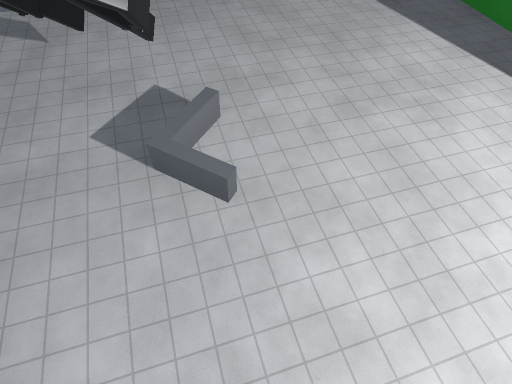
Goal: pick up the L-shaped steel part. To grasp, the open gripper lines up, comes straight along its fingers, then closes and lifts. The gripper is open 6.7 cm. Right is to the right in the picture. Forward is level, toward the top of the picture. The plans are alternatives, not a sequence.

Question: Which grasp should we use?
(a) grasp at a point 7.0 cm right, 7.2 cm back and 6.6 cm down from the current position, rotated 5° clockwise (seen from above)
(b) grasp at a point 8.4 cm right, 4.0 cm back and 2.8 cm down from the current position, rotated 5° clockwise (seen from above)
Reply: (a)
